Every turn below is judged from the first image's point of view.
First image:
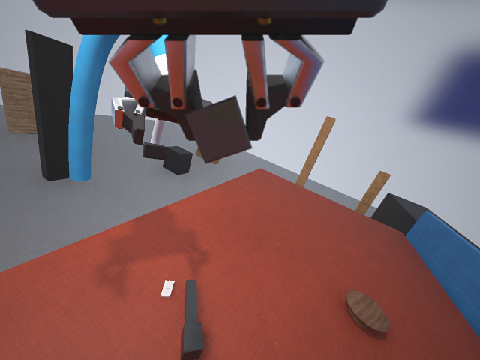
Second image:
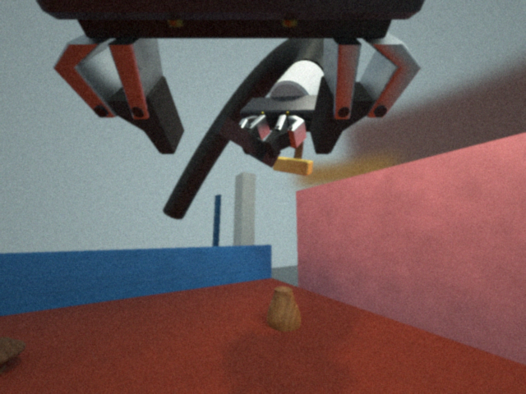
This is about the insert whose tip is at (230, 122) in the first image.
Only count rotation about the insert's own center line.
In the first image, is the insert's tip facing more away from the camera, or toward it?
Away
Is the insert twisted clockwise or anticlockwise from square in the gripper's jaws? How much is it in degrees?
Anticlockwise, 19°
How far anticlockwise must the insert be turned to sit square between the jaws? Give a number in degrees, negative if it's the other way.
-19
